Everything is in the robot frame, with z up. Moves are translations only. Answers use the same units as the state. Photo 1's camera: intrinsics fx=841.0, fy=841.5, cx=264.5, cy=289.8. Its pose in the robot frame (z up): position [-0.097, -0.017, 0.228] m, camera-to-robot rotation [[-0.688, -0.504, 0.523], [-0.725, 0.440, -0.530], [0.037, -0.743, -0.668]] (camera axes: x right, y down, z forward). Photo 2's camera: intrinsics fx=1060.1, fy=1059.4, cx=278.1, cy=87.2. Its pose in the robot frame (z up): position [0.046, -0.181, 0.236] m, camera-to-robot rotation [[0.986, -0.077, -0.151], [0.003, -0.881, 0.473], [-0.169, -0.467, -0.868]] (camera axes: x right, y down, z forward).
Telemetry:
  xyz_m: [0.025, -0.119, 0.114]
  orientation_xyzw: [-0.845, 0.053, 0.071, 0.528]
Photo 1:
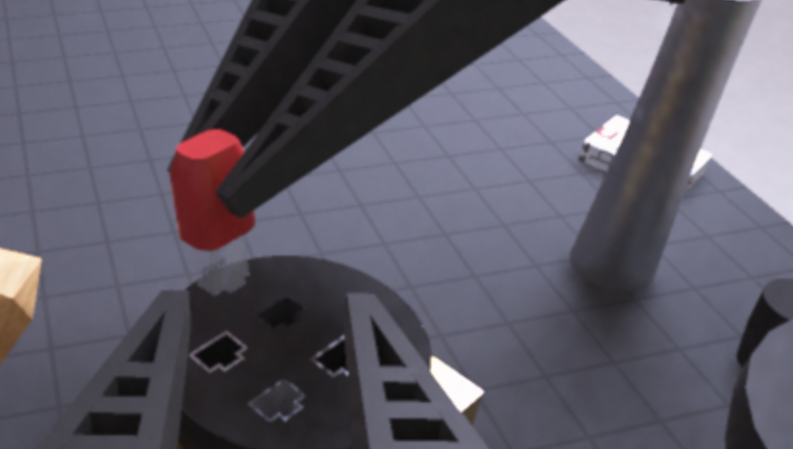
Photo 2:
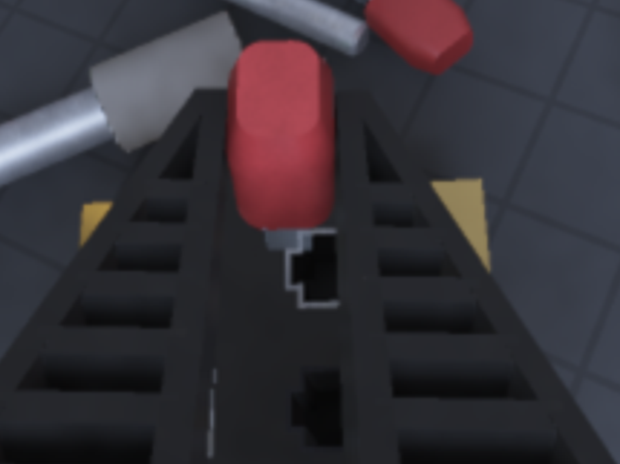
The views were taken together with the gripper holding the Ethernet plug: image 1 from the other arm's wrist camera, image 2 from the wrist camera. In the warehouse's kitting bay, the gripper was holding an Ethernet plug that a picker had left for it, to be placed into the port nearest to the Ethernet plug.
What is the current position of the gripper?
[0.025, -0.119, 0.114]

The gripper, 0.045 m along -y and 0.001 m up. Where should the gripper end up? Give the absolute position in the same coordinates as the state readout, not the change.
[0.025, -0.164, 0.115]
